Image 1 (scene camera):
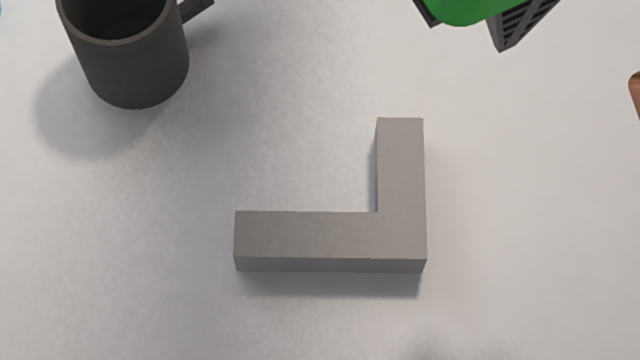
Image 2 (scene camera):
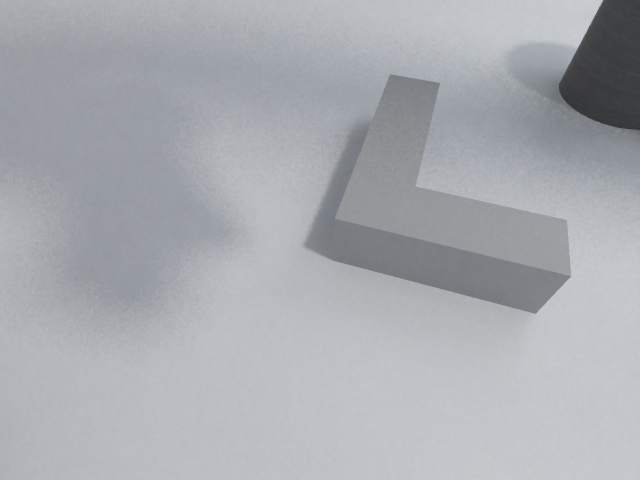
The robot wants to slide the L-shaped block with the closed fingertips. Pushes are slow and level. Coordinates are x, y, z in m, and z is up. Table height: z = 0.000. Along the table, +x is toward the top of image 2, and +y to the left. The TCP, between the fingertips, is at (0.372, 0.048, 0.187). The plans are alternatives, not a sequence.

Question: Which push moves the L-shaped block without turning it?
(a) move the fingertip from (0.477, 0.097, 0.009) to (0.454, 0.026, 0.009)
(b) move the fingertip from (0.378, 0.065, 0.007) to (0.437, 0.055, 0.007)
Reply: (b)
